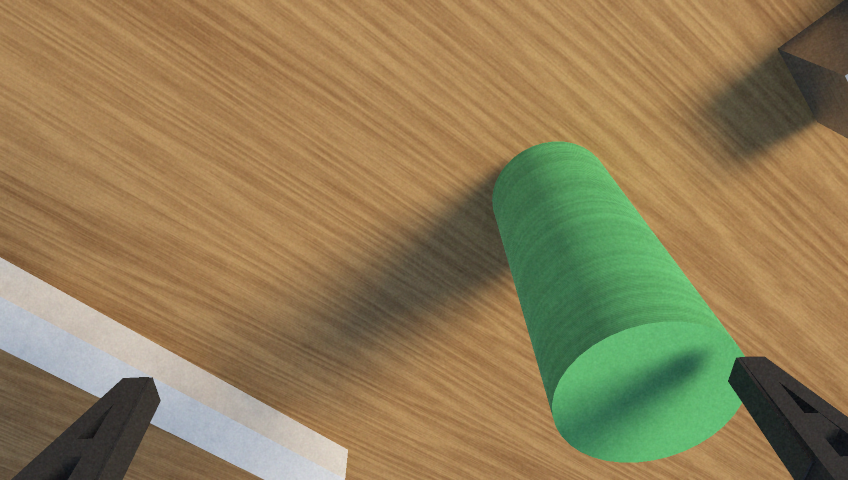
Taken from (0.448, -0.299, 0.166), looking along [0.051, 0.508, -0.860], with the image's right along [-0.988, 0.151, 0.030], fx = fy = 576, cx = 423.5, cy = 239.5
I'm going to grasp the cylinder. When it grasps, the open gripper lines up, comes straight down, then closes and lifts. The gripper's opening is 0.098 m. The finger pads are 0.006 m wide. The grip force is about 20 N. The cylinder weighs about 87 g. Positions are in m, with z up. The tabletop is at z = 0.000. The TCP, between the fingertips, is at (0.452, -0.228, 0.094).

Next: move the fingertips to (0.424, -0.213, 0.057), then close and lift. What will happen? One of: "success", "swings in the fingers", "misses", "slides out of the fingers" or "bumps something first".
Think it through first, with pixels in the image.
Open fingertips: (354, 306) and (765, 293)
Their height above the table: 0.057 m
Way in: clear.
The fingers overlap it by 0.031 m from their tips.
Width at the pads: 0.038 m
Once gripped, the pads press on it head-on.
Weight: about 87 g
Center of mass: (587, 271), 0.001 m horizontally from the middle of where it's gripped
The pads can hold that.
Answer: success
